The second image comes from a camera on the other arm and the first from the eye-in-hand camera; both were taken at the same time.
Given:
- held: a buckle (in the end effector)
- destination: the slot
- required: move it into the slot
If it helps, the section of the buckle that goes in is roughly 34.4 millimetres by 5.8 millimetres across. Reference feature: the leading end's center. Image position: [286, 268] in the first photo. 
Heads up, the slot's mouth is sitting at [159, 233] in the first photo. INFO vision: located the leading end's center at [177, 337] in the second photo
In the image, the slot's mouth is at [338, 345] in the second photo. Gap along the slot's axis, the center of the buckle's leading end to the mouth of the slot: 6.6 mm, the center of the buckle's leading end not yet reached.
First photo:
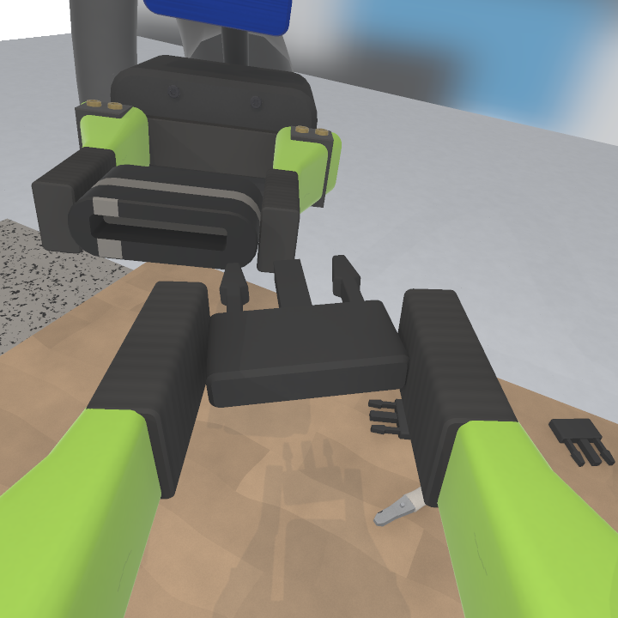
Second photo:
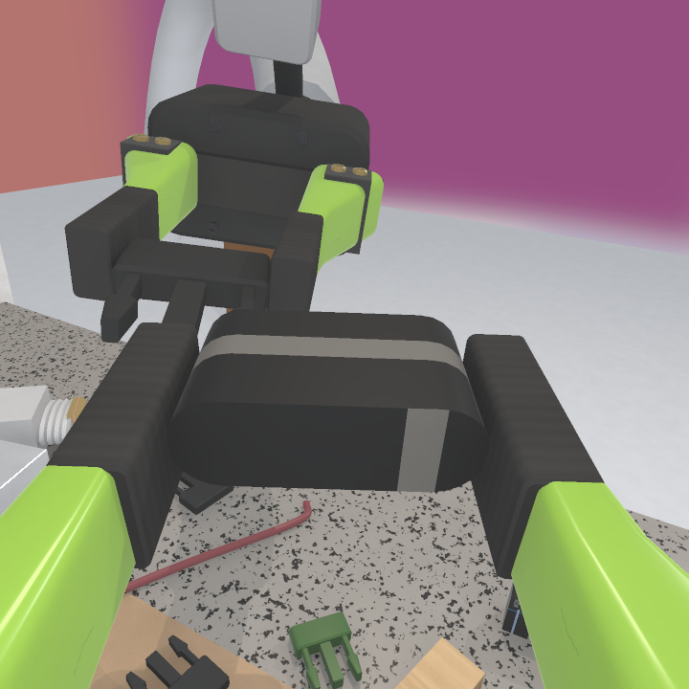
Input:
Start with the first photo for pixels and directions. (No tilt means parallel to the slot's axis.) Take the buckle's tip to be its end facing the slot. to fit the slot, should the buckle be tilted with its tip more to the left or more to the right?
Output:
right
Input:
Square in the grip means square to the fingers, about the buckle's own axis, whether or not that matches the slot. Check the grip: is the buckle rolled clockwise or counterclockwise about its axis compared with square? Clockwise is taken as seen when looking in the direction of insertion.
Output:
counterclockwise
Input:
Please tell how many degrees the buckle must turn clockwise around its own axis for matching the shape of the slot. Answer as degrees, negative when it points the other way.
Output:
+8
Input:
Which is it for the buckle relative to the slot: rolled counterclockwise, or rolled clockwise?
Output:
counterclockwise
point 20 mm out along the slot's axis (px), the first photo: [139, 268]
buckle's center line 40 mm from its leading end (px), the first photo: [308, 370]
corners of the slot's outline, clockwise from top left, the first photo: [88, 213], [227, 228], [226, 251], [91, 237]
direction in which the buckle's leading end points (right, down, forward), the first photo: [-0.13, -0.56, 0.82]
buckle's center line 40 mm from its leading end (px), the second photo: [199, 264]
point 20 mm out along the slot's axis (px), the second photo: [339, 300]
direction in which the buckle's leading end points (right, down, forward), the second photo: [0.11, 0.51, -0.85]
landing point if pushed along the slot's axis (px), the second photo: [169, 353]
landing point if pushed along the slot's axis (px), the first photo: [287, 257]
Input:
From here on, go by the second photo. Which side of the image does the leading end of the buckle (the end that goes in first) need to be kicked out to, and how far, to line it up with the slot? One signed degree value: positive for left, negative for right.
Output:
6°
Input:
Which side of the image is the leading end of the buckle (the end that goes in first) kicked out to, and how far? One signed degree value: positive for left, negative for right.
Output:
-6°
